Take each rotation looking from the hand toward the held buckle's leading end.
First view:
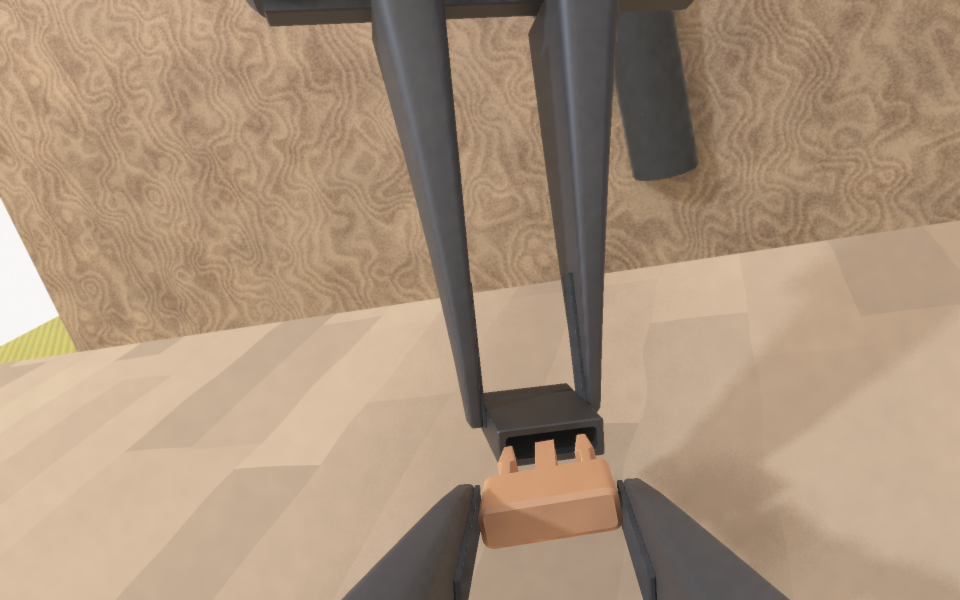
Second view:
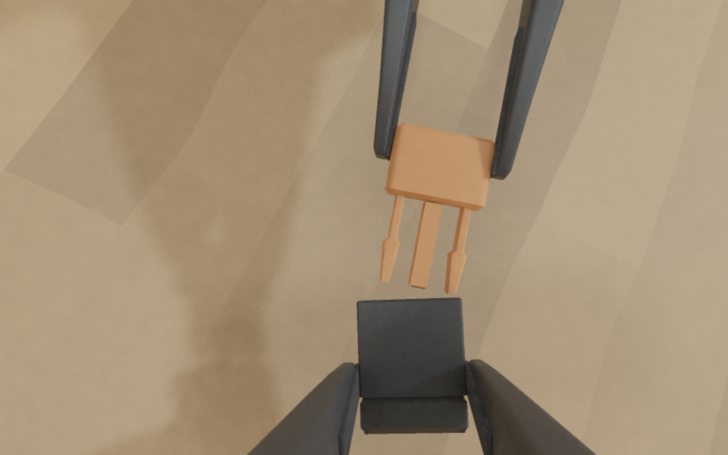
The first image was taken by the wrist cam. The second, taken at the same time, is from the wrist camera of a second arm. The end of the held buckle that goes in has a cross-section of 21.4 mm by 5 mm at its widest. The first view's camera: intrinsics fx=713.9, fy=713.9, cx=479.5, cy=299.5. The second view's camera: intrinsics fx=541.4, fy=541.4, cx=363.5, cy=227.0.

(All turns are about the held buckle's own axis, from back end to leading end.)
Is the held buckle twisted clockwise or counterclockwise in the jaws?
counterclockwise
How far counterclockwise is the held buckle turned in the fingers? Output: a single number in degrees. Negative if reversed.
8
